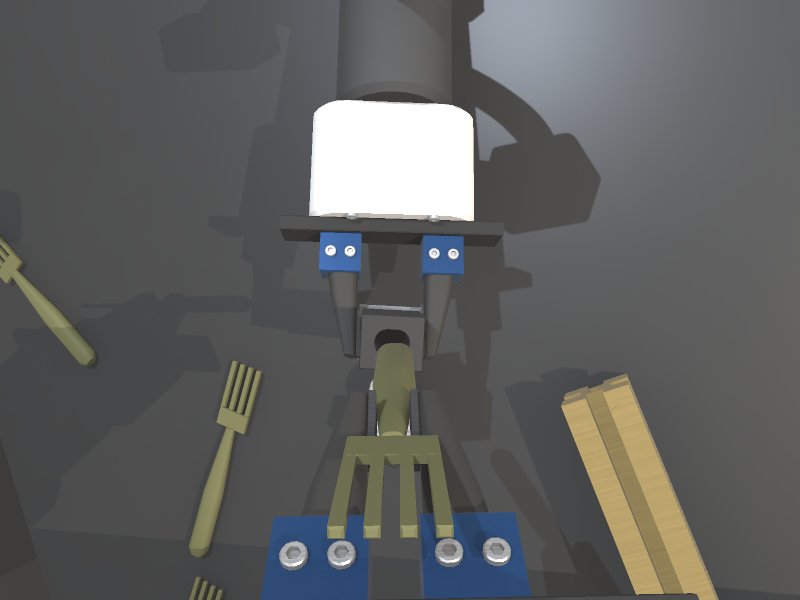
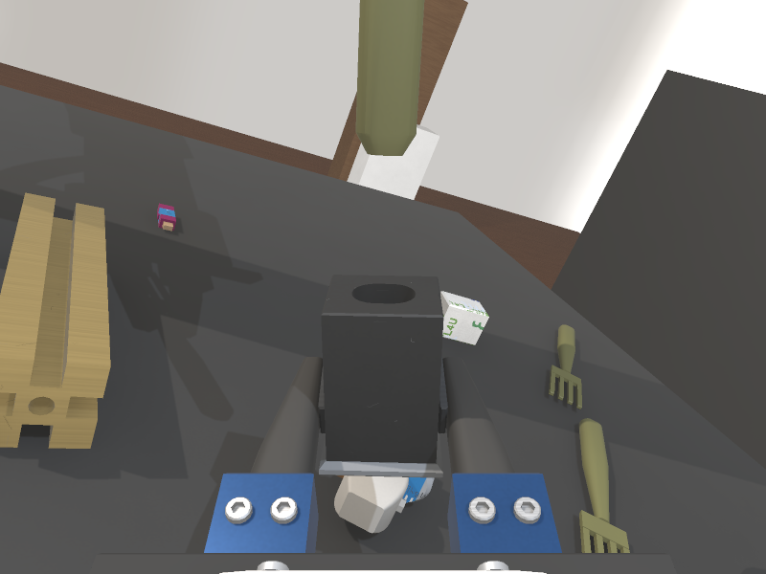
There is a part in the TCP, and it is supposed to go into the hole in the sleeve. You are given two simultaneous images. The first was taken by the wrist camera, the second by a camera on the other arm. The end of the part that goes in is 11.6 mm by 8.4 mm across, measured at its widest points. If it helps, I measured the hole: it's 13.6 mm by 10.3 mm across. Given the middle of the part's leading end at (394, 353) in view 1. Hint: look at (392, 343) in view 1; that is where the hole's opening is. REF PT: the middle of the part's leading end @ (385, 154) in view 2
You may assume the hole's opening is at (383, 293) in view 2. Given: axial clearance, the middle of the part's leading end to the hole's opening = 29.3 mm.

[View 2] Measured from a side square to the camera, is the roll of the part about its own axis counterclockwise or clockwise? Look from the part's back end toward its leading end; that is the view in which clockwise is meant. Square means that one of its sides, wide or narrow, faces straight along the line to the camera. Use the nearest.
counterclockwise

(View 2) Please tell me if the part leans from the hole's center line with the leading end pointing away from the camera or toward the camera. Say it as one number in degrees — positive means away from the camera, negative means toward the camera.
-5

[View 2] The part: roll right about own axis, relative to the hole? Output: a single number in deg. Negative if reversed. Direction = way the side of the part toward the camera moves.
+4

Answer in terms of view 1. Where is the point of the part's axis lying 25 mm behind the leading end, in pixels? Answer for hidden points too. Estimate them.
(394, 372)

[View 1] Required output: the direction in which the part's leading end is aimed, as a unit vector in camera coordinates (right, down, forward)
[0.00, -0.14, 0.99]

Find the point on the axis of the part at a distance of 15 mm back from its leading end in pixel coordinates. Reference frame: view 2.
(388, 72)

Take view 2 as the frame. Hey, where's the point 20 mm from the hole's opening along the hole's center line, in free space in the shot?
(384, 201)

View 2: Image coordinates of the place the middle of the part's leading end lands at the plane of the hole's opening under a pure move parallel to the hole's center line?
(383, 293)

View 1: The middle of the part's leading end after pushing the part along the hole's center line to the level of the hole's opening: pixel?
(392, 343)
